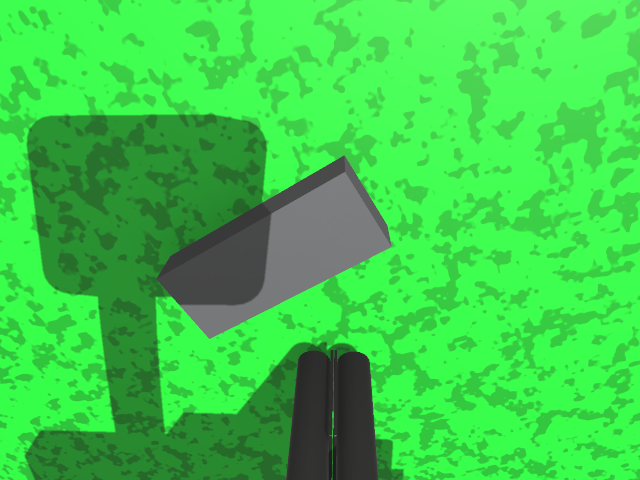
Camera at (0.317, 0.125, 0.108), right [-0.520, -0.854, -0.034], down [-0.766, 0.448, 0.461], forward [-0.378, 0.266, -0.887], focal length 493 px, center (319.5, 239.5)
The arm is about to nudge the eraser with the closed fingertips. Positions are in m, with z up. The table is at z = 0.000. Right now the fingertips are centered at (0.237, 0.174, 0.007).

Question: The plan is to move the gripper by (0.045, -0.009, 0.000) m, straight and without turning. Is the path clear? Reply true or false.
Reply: false
